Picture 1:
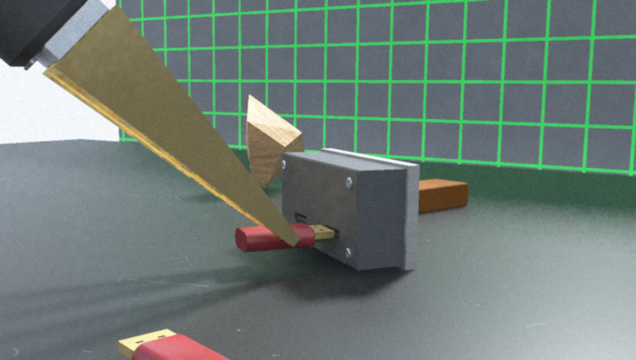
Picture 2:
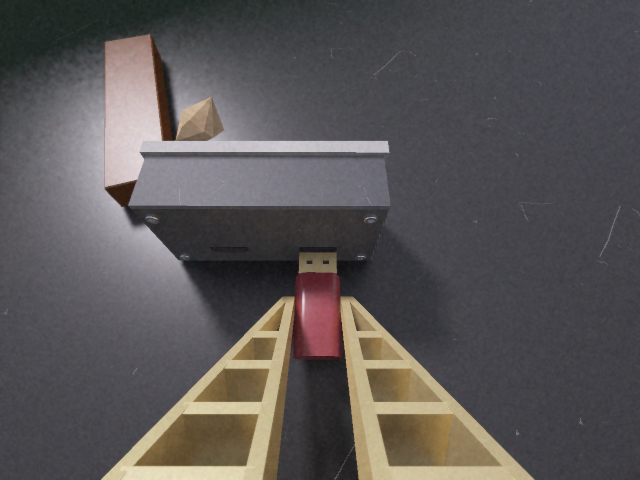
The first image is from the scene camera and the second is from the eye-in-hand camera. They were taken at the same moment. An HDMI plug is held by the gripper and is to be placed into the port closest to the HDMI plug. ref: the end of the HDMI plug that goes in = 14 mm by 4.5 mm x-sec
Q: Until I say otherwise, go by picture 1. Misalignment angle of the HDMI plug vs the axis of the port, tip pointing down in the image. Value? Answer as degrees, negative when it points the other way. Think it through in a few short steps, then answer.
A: Tip at [327, 233]
30 mm back along its center line: [259, 238]
If it were straight, that would be at [259, 238]
The difference has a component of 0.0 px up in the image
At about 2.51 px/mm, that's 0.0 / 2.51 = 0.0 mm
Its back end leans asin(0.0 / 30) = 0° that way
Answer: 0
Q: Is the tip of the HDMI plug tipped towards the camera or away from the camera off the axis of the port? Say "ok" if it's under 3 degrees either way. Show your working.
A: Tip at [327, 233]
30 mm back along its center line: [259, 238]
If it were straight, that would be at [259, 238]
The difference has a component of 0.0 px away from the camera
At about 0.81 px/mm, that's 0.0 / 0.81 = 0.0 mm
Its back end leans asin(0.0 / 30) = 0° that way
Answer: ok
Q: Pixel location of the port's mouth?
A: [331, 233]
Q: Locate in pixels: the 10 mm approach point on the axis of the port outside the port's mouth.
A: [310, 234]
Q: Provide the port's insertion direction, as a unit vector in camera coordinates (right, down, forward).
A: [0.91, -0.04, 0.41]
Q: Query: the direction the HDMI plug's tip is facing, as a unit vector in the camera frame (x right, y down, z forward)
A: [0.91, -0.04, 0.41]
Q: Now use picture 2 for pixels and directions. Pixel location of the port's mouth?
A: [318, 250]
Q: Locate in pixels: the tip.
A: [317, 254]
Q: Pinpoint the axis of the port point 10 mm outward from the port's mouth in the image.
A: [318, 273]
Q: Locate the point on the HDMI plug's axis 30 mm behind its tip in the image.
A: [317, 333]
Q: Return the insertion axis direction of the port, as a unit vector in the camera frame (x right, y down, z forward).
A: [0.00, -0.88, 0.47]
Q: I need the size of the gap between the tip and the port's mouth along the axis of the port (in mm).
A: 1.9 mm
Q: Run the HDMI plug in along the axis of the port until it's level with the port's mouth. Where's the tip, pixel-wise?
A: [317, 249]
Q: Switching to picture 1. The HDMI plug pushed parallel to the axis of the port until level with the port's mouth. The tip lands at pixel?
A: [331, 232]
